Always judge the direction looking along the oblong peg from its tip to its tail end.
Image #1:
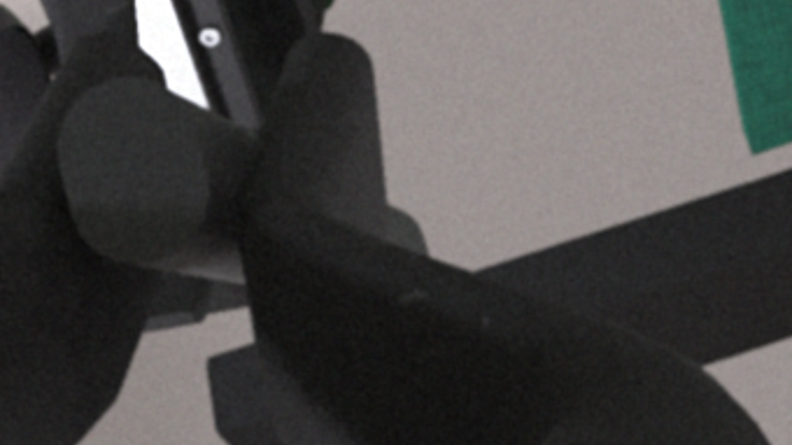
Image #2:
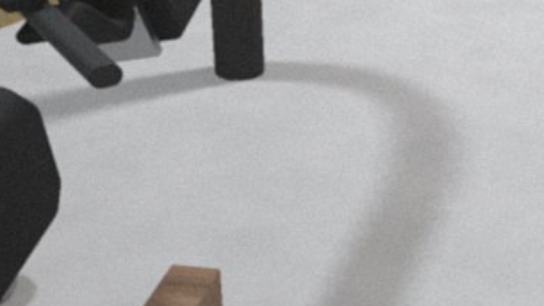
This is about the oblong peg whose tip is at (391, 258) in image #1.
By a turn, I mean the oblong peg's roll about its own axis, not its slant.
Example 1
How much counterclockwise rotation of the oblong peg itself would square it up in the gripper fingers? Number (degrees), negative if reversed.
18
